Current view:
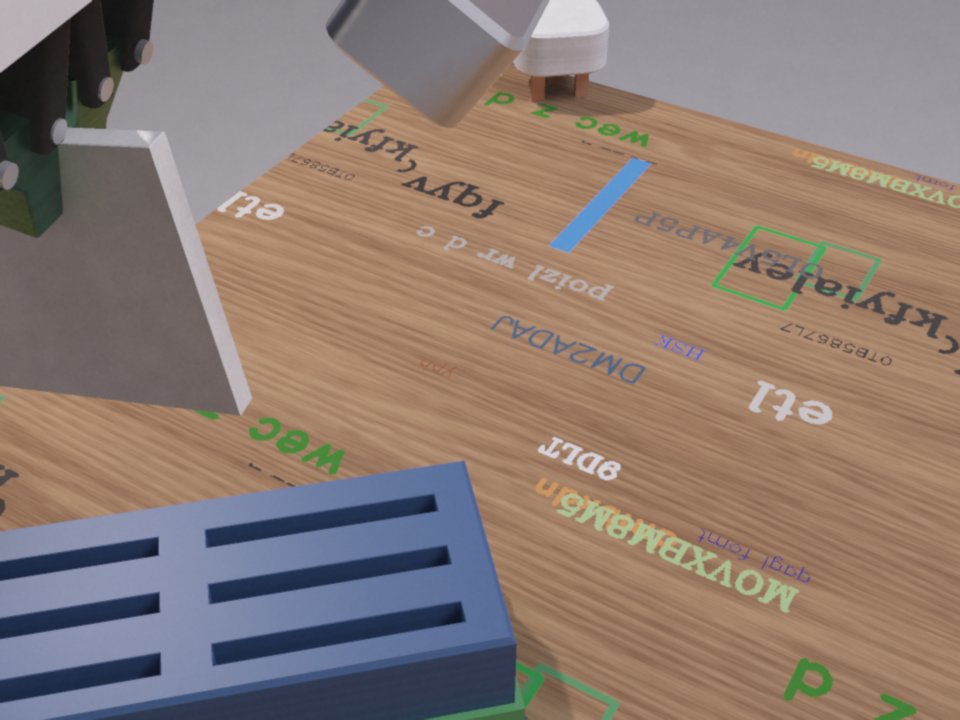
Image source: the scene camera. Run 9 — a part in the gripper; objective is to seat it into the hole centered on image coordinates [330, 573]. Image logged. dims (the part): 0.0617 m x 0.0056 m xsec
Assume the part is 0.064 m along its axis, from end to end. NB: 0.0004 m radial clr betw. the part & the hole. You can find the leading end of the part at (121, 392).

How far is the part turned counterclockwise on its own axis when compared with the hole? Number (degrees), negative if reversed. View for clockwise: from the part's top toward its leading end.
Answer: -29

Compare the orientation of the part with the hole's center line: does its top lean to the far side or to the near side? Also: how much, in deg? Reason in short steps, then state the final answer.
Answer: If it were straight, the part would be seen about 50° from end-on
It's seen about 54° from end-on
Its top leans 54 - 50 = 4° to the far side, so its leading end points to the near side
Answer: 4° to the far side

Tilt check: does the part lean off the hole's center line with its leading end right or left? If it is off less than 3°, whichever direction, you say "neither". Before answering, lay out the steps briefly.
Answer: Leading end at (121, 392)
30 mm back along its center line: (75, 281)
If it were straight, that would be at (92, 283)
The difference has a component of 17.7 px left
At about 5.14 px/mm, that's 17.7 / 5.14 = 3.4 mm
Its top leans asin(3.4 / 30) = 7° that way, so its leading end points right
Answer: right
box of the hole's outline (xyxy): [208, 545, 451, 603]
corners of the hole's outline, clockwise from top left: (208, 584), (446, 545), (451, 563), (209, 603)
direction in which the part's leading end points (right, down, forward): [0.13, 0.77, 0.63]
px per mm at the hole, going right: 3.9
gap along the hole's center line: 69.4 mm
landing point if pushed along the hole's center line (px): (173, 592)
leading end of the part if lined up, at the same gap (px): (305, 374)
